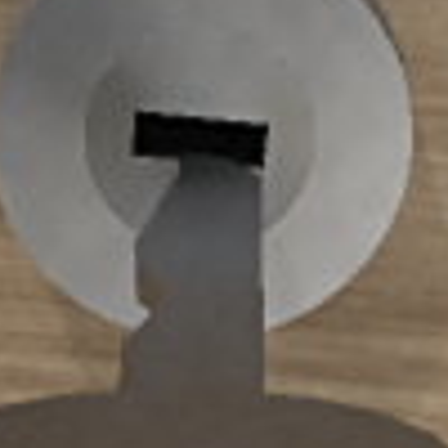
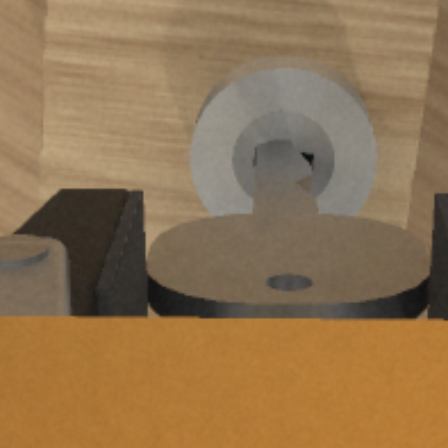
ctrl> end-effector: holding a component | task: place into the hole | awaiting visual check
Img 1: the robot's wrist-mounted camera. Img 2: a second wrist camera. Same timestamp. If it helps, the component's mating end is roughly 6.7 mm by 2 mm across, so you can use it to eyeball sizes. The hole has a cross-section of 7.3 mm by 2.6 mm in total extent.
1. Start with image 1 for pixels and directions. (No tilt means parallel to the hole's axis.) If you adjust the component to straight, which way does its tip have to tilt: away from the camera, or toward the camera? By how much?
Away from the camera, 2.8 degrees

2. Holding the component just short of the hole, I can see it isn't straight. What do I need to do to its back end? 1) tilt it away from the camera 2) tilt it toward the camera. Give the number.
2

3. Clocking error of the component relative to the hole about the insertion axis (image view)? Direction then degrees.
CCW 5.5 deg

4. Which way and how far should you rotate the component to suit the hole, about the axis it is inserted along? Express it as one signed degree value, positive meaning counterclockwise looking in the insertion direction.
-5.5°

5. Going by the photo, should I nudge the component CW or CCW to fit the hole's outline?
Nudge it 5.5° CW.

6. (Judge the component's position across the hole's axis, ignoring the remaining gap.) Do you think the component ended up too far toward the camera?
No
